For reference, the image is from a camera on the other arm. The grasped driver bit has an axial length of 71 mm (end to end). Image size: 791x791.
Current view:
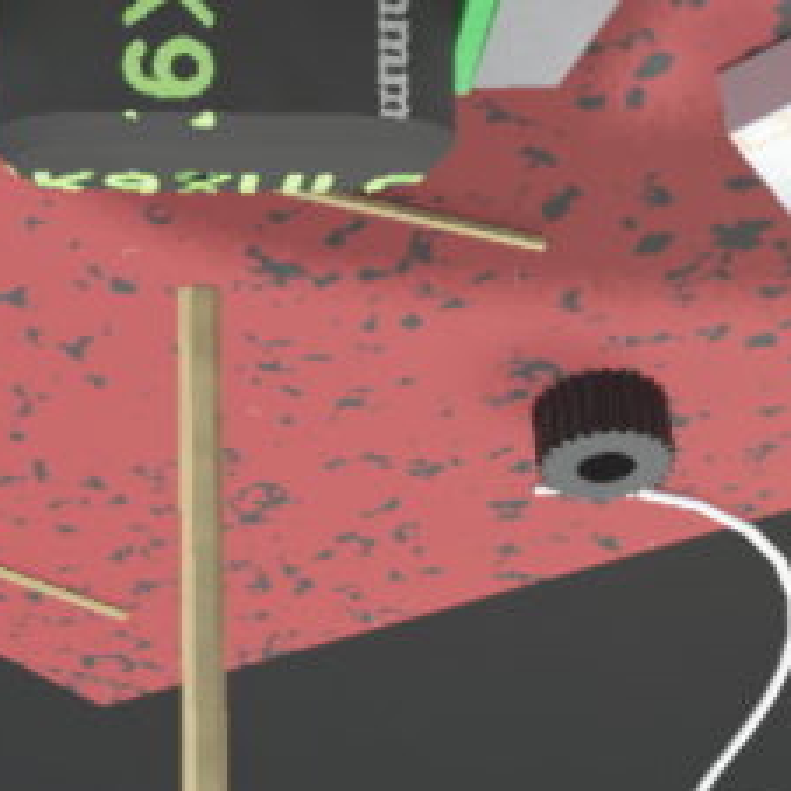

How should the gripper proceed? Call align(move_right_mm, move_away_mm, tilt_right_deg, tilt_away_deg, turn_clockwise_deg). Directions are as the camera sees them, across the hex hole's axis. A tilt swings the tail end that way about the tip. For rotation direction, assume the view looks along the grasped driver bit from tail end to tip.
align(-0.2, 0.0, 0, 0, 0)
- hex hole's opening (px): [196, 176]
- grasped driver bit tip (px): [200, 286]
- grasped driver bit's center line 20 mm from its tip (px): [203, 559]
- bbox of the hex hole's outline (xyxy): [172, 170, 221, 182]
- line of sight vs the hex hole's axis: 76°
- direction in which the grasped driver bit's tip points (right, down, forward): [-0.01, -1.00, 0.04]

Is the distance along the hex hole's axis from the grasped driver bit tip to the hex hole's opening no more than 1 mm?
no
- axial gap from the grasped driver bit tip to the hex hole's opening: 8.2 mm
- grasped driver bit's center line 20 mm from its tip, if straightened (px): [202, 559]
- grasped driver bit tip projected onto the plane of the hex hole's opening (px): [199, 176]
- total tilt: 0°
